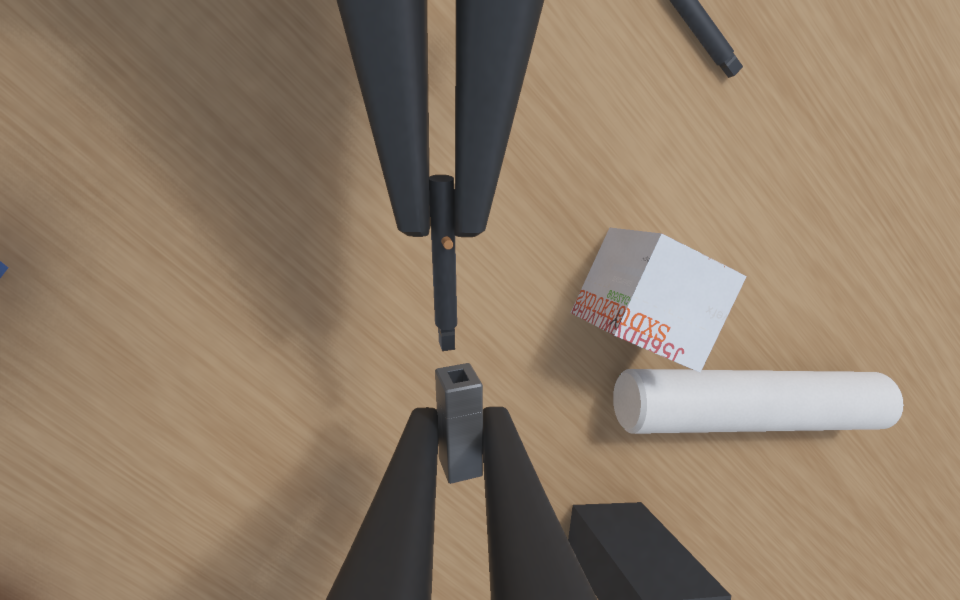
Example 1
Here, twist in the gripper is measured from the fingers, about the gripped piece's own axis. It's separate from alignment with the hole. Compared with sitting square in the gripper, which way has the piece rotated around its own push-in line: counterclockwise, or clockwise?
It has rotated counterclockwise, by 12 degrees.
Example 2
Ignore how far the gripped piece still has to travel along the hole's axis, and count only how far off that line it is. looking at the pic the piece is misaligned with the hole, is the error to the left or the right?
to the left
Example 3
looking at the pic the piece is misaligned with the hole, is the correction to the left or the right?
to the right
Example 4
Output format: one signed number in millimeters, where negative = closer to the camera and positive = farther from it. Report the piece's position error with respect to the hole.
8
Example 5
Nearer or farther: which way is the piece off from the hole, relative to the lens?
Farther
